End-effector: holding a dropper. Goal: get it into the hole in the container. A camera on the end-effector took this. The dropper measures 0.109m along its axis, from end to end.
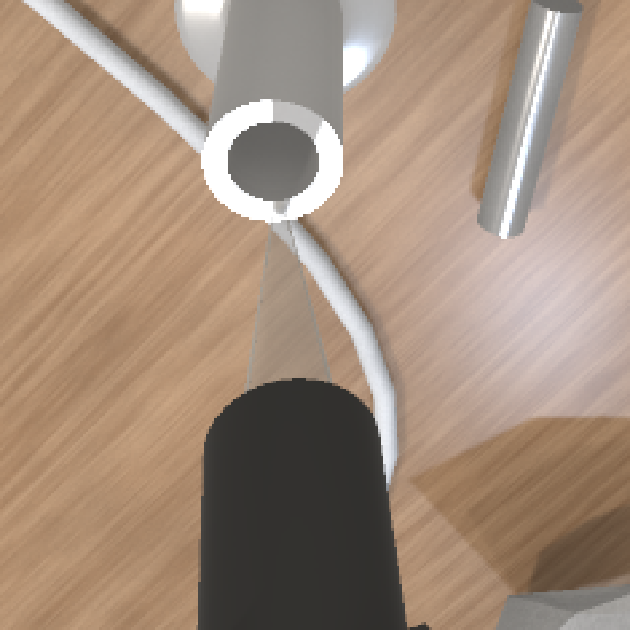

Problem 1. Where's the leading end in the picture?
[279, 219]
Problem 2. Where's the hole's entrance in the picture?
[273, 162]
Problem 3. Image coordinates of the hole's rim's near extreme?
[276, 121]
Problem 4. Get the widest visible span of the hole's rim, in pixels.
94
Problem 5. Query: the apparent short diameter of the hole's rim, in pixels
80
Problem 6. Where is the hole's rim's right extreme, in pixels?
[319, 164]
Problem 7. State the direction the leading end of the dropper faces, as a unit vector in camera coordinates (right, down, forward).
[-0.18, -0.40, 0.90]
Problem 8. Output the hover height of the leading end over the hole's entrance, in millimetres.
2
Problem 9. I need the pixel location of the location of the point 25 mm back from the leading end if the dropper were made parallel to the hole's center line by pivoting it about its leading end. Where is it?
[271, 332]
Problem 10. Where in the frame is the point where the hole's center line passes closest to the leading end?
[272, 167]
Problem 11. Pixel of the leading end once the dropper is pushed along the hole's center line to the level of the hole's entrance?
[280, 213]
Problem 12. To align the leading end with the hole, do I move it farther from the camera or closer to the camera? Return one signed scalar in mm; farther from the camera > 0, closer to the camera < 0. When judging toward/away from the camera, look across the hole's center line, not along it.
-8
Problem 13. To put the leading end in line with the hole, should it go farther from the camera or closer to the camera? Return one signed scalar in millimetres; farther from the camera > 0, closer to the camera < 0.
-8
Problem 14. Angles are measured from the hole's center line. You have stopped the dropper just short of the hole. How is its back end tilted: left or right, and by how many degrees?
Right, 4°
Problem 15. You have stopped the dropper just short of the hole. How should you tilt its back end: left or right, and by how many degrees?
Left, 4°
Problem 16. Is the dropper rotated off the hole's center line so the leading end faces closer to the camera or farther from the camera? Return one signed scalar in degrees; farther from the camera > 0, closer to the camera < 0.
+2
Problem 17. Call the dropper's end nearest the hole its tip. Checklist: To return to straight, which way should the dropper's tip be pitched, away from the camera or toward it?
The tip should be pitched 2° toward the camera.
